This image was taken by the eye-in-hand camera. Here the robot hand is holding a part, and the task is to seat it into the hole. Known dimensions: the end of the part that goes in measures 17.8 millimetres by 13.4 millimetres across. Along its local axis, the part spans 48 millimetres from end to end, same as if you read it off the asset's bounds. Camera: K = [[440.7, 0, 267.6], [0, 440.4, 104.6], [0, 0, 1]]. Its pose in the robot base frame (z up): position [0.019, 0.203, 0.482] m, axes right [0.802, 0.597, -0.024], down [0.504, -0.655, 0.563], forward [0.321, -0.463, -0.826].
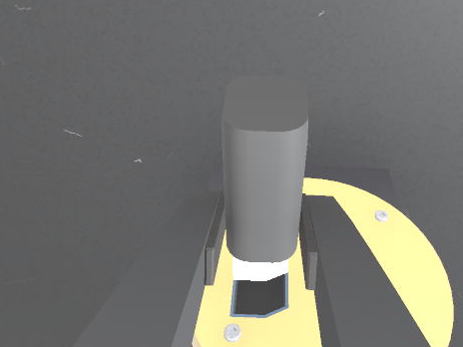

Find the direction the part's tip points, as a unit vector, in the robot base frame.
[0.58, -0.82, 0.00]
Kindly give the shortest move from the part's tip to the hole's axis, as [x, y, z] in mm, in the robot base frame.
[0.0, 0.0, 0.0]
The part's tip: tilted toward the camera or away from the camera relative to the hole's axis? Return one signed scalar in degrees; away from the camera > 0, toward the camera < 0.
0
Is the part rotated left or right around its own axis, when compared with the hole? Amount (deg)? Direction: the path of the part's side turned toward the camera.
0 degrees
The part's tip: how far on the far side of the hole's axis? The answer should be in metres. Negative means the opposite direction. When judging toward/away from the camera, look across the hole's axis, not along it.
0.0000
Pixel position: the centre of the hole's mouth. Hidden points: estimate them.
(260, 283)
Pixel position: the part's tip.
(261, 251)
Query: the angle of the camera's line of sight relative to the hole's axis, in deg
34 degrees
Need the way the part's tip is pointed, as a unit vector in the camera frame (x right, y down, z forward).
[-0.03, 0.83, 0.56]
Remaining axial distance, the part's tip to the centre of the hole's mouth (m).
0.0144 m
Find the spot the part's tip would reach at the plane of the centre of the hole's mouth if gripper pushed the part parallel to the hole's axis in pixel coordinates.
(260, 283)
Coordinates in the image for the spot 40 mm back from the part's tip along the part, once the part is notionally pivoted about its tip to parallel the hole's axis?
(266, 130)
